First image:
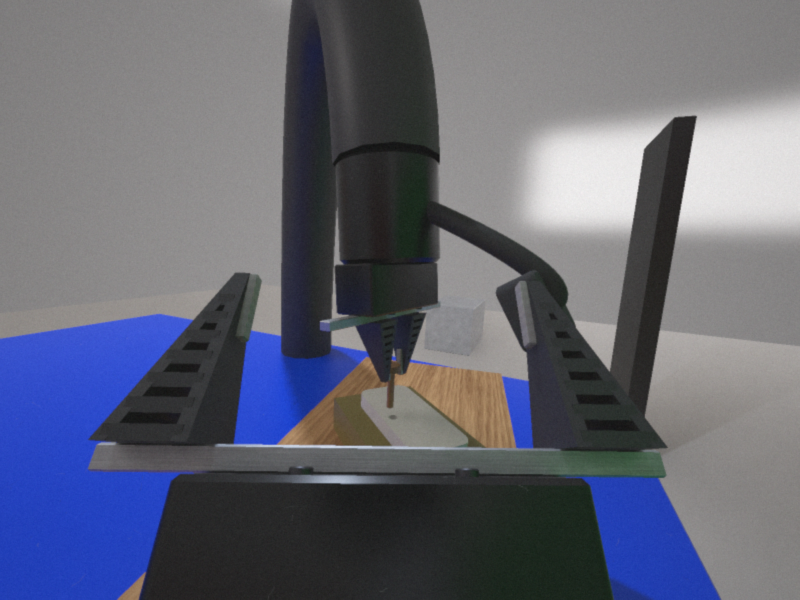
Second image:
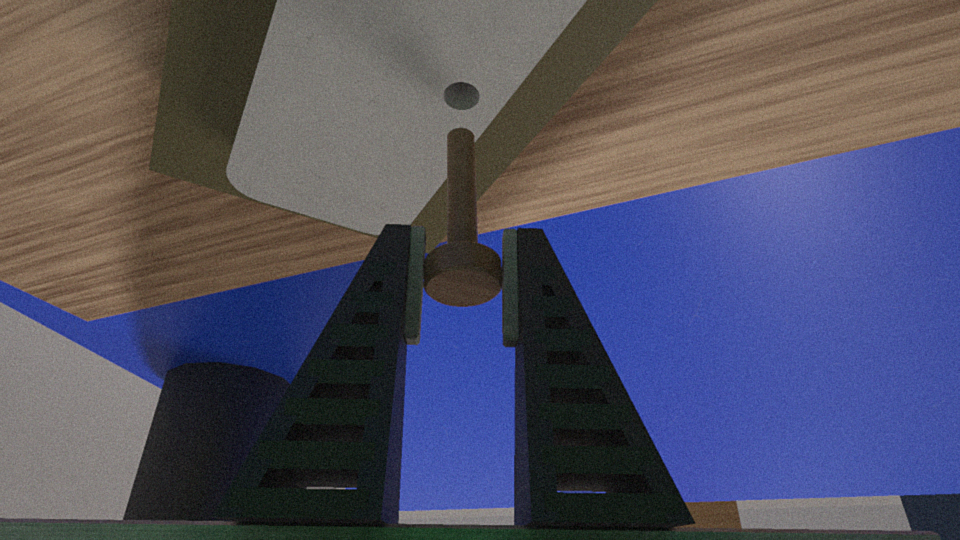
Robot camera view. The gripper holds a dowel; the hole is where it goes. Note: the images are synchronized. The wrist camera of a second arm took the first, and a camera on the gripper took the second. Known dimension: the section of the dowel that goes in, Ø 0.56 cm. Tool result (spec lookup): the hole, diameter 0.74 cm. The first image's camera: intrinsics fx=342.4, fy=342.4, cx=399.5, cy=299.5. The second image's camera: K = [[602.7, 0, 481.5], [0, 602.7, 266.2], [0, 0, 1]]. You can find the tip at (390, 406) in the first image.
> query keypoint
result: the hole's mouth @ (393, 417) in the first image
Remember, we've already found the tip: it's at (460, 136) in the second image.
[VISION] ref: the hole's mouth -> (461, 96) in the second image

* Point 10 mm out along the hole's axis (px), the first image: (393, 405)
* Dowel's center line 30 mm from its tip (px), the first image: (391, 371)
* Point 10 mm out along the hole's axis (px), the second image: (460, 132)
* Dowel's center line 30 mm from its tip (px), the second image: (462, 260)
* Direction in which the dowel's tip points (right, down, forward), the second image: [-0.03, -0.84, 0.54]
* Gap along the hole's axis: 7.5 mm
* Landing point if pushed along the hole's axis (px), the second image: (461, 109)
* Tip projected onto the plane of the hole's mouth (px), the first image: (389, 415)

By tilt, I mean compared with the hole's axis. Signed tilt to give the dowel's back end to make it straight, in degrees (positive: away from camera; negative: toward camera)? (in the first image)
+2°

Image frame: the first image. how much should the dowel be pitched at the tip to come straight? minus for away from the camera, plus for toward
+2°

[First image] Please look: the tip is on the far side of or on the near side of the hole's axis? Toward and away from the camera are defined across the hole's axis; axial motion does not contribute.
Far side
